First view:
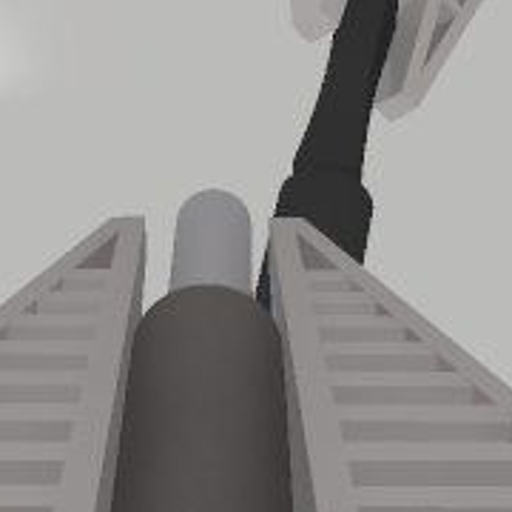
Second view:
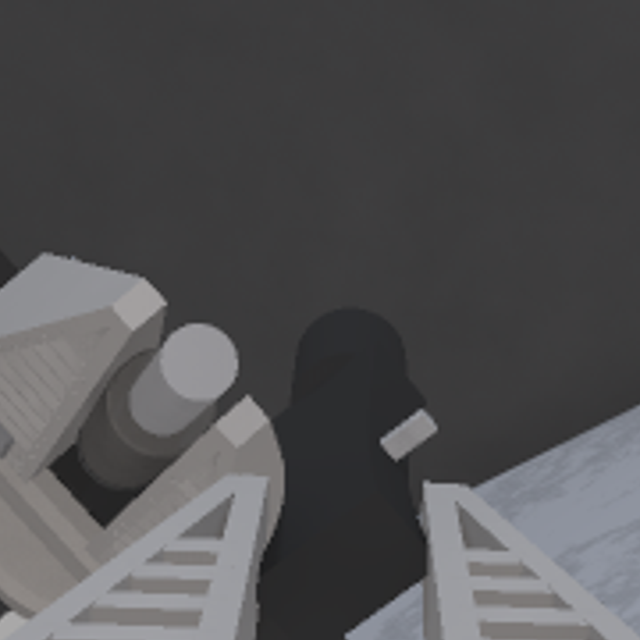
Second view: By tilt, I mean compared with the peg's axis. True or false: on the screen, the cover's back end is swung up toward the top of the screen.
False
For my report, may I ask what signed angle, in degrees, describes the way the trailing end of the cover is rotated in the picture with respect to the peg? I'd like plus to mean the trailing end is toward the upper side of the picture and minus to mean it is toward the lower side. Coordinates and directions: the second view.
-26.0°
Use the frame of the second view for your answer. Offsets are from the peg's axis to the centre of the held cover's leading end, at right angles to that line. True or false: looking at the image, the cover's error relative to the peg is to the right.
True
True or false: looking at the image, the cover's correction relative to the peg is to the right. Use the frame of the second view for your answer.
False
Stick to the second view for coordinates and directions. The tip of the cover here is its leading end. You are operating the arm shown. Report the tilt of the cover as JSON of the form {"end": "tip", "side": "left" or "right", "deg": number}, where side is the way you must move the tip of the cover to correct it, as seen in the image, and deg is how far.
{"end": "tip", "side": "left", "deg": 12.1}
